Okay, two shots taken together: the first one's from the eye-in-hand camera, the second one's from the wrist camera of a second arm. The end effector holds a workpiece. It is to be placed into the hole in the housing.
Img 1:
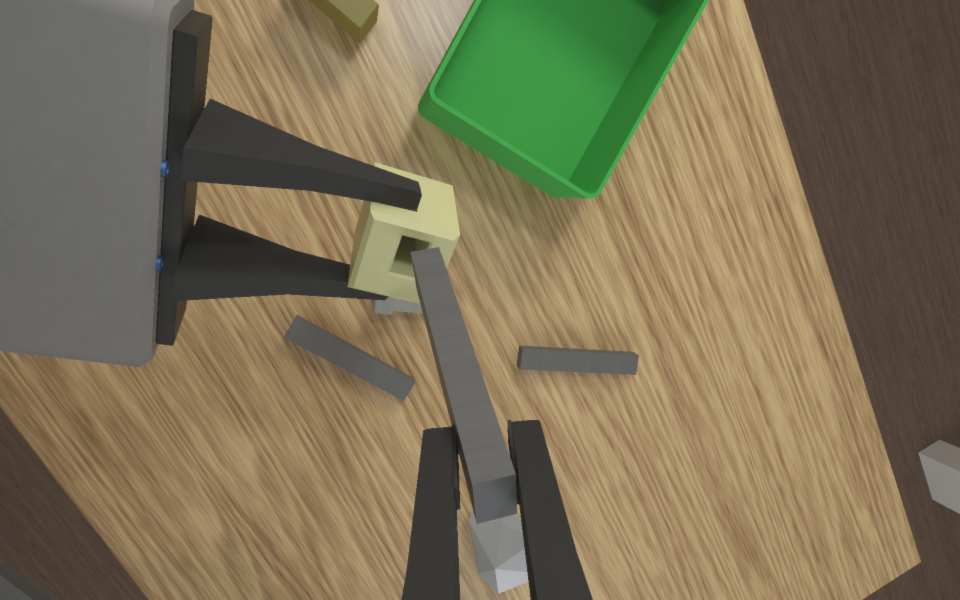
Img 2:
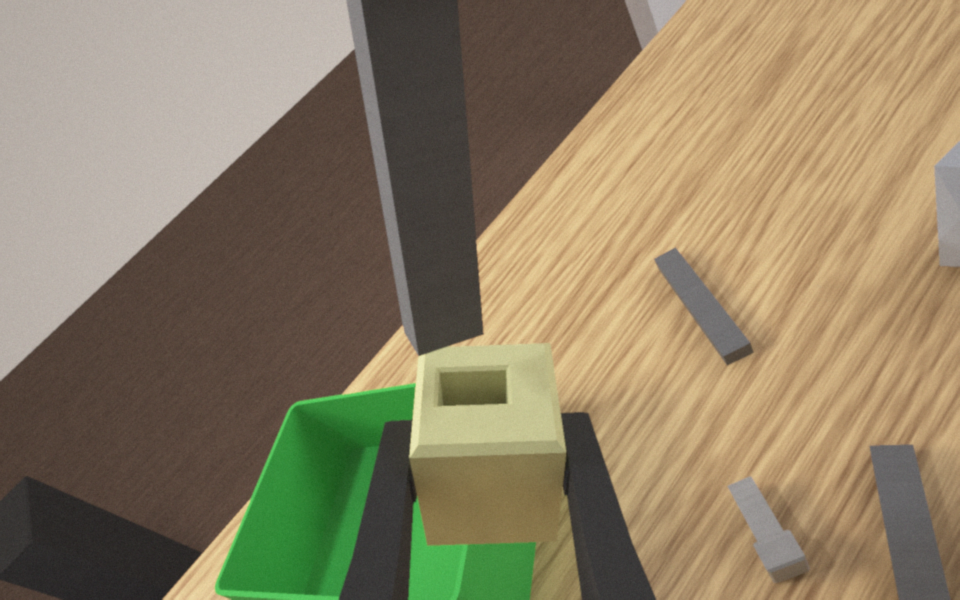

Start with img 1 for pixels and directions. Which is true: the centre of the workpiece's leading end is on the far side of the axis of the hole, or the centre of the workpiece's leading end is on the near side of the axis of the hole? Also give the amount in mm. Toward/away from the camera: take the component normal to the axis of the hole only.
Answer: 4 mm to the near side
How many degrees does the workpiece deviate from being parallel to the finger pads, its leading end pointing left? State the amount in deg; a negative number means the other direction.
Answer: 10
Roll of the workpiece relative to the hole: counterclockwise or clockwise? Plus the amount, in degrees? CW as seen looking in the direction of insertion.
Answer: 24° counterclockwise
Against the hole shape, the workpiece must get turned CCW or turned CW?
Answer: CW
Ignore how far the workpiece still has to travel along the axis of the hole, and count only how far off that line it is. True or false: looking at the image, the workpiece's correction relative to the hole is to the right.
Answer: False
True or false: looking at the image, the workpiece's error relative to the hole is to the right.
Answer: True
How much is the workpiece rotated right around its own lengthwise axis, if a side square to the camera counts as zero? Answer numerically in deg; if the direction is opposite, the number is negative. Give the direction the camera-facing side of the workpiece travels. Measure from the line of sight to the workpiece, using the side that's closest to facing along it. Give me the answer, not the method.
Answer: 7
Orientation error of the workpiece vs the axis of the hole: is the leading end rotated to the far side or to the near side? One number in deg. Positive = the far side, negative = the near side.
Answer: -1
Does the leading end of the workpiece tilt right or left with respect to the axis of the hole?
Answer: left
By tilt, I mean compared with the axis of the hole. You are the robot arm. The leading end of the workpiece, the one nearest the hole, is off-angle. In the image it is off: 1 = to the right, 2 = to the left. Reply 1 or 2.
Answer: 2
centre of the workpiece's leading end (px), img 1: (427, 268)
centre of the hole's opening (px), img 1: (409, 258)
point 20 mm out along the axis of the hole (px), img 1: (410, 292)
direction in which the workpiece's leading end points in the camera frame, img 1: [-0.24, -0.60, 0.76]
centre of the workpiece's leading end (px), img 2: (443, 333)
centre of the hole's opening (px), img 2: (472, 385)
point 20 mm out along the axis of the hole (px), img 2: (468, 321)
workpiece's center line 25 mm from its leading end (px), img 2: (430, 232)
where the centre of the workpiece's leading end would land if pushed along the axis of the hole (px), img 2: (447, 371)
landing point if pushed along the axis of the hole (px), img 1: (426, 248)
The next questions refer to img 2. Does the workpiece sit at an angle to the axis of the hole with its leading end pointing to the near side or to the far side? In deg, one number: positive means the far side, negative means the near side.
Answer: -7
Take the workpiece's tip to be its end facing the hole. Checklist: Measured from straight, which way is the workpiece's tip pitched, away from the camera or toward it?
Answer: The tip is pitched 7° toward the camera.
